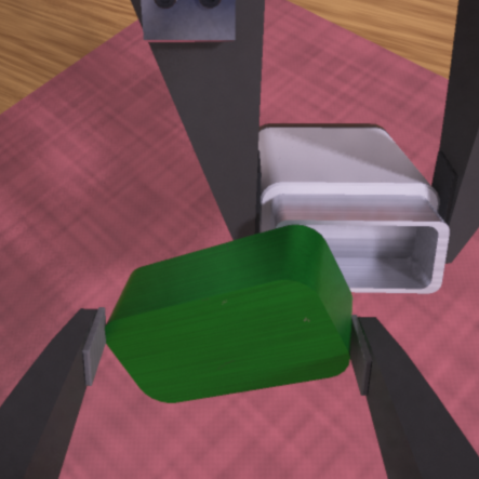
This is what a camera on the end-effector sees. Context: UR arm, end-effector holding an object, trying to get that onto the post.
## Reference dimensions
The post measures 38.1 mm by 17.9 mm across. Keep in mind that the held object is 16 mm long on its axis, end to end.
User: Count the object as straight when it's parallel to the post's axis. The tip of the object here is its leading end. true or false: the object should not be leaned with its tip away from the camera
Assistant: false
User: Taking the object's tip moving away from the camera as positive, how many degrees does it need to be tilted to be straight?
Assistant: 10°
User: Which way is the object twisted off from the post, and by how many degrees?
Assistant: Counterclockwise, 26°
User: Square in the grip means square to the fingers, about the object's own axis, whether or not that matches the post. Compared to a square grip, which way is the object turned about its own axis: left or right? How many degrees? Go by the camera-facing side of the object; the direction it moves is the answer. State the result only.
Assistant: 28° left
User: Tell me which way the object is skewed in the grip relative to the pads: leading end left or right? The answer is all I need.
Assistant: Right
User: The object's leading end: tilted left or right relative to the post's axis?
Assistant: Right
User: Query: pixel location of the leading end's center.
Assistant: (235, 290)
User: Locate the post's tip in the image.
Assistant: (359, 257)
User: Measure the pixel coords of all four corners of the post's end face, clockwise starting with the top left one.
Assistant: (275, 219), (451, 221), (440, 293), (272, 290)
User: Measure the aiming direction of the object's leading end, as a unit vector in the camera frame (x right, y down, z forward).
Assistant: [0.23, -0.56, 0.80]
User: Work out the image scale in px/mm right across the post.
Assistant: 4.6
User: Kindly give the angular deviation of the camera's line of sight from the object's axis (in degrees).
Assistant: 43
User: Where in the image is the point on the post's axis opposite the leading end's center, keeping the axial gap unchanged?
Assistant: (373, 291)
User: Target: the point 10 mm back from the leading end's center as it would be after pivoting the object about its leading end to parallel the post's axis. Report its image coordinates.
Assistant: (236, 316)
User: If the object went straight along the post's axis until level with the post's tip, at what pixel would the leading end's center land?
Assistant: (235, 257)
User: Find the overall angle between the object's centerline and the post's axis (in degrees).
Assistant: 16
